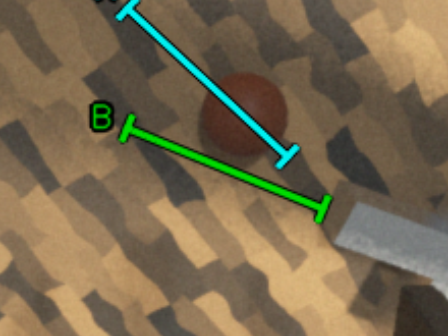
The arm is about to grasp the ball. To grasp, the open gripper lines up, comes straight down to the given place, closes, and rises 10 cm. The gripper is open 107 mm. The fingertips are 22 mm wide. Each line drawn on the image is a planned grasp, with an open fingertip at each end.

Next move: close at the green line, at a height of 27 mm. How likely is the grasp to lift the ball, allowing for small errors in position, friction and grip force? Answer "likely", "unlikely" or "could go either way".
unlikely
